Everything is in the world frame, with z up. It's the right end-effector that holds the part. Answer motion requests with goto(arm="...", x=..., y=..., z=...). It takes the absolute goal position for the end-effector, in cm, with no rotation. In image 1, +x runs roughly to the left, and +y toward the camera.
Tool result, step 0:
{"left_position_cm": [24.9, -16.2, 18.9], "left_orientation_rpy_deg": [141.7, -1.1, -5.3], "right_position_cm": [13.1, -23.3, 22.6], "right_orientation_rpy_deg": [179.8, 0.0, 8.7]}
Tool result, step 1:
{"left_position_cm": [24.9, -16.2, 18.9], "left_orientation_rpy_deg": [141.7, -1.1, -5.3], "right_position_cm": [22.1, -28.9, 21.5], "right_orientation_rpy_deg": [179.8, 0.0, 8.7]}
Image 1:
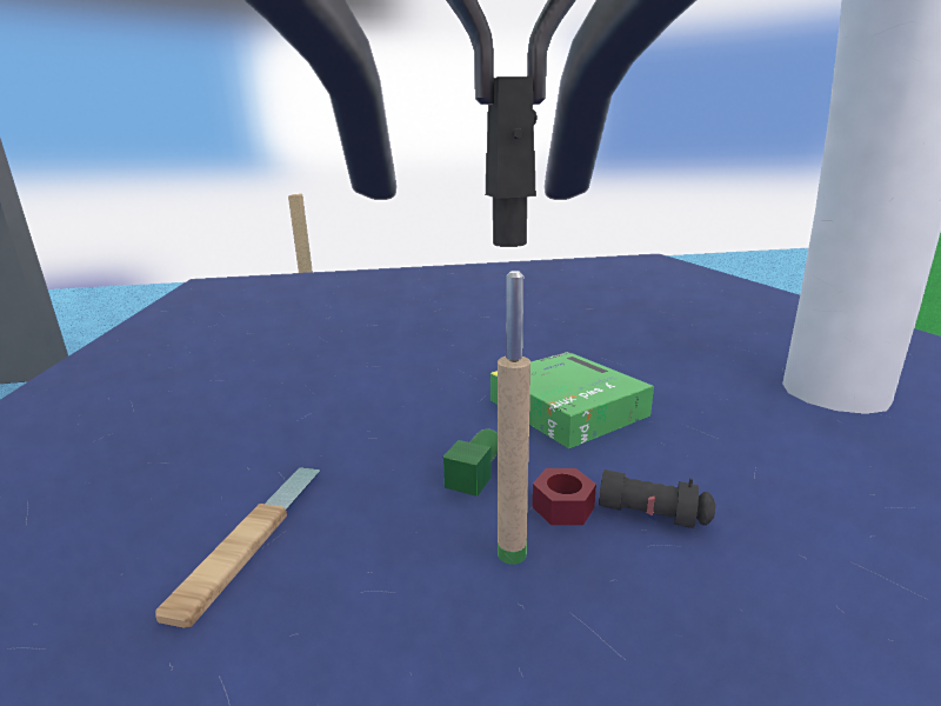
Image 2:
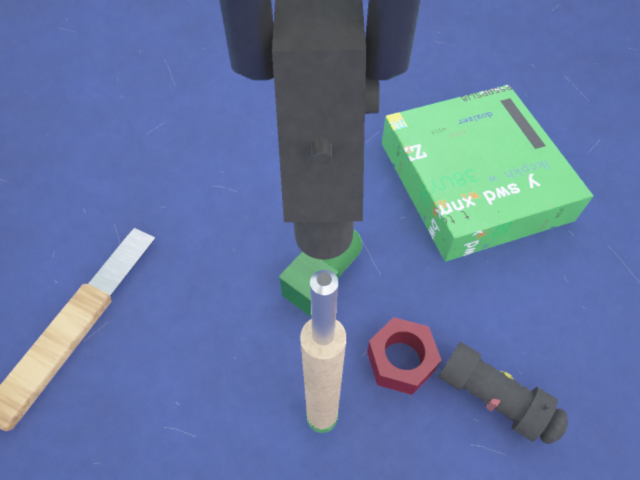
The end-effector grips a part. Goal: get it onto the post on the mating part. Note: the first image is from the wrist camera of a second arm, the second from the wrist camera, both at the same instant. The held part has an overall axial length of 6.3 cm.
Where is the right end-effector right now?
[22.1, -28.9, 21.5]

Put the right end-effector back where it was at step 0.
goto(arm="right", x=13.1, y=-23.3, z=22.6)
